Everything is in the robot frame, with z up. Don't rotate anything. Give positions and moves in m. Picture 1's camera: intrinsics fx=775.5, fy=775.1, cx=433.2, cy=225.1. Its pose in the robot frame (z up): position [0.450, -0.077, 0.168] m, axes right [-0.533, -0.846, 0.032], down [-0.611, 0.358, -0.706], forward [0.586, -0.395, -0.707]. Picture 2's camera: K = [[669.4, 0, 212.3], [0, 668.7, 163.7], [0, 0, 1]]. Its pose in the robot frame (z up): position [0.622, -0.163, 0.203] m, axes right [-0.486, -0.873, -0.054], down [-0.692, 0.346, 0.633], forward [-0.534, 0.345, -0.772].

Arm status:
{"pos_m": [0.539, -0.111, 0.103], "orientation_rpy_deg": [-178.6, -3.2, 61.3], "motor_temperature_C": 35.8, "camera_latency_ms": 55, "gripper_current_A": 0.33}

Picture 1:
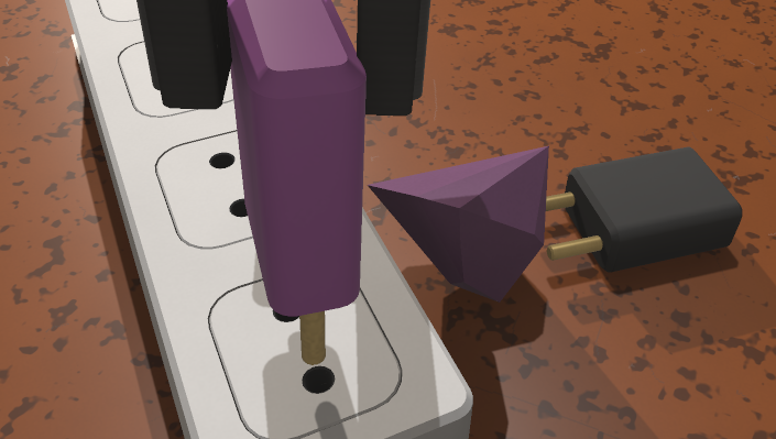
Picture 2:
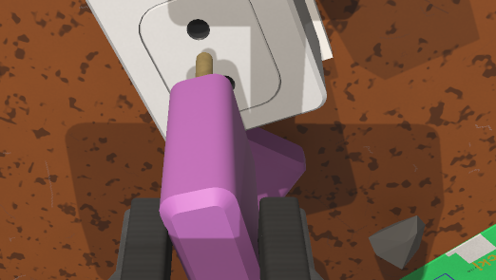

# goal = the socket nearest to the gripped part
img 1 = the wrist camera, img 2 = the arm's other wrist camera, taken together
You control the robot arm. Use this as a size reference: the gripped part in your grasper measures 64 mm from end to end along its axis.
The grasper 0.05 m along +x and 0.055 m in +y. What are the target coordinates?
[0.589, -0.056, 0.103]
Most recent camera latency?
55 ms
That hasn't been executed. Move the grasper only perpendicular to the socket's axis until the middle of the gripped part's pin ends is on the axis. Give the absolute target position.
[0.542, -0.111, 0.103]
